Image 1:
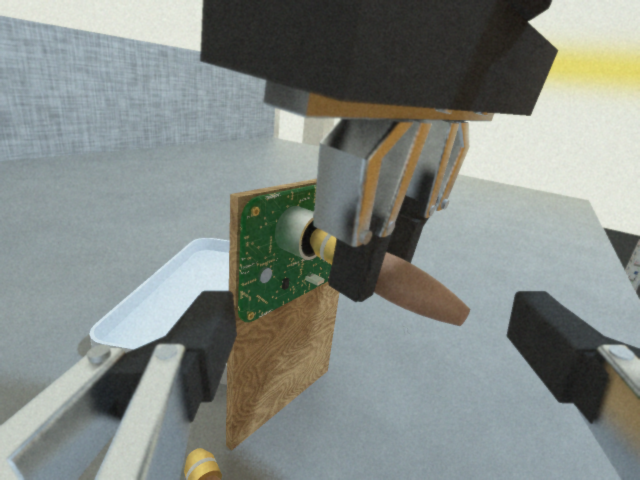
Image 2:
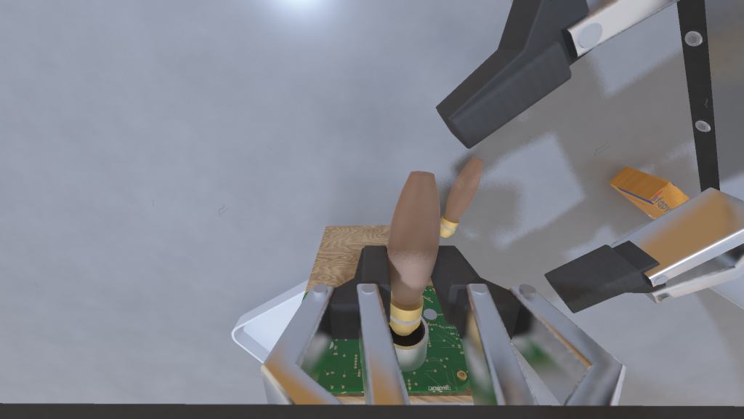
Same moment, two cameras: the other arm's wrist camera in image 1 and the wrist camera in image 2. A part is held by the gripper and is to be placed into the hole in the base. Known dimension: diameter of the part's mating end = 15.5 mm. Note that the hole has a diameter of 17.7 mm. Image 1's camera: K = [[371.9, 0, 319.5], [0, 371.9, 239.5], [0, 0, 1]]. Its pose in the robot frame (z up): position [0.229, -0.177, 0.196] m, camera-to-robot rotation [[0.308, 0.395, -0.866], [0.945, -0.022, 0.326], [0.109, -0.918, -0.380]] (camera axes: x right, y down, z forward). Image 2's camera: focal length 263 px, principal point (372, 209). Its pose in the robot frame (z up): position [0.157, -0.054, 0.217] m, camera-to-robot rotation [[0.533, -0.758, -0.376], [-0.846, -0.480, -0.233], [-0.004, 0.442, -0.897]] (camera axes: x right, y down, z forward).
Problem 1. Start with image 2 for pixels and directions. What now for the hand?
Swing the part's back end 4° to the left and 4° nearer to the camera, pivoting on its leading end. Shift the part 1.0 mm to the right. Then guide it straight in.
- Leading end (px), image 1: (317, 237)
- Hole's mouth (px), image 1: (314, 237)
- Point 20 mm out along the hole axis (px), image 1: (349, 251)
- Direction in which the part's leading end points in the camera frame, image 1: [-0.72, -0.39, 0.57]
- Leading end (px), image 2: (402, 327)
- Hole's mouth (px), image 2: (404, 327)
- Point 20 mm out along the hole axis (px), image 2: (405, 295)
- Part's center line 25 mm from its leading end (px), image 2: (407, 283)
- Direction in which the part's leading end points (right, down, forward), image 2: [-0.05, 0.92, 0.38]
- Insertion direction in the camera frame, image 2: [0.02, 0.90, 0.44]
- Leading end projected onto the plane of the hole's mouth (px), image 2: (402, 328)
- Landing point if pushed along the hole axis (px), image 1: (316, 236)
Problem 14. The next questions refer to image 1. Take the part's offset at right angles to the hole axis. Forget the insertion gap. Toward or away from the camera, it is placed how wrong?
Too far away from the camera
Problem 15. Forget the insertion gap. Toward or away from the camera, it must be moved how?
Toward the camera
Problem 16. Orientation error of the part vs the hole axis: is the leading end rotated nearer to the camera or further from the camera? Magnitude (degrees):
2° further
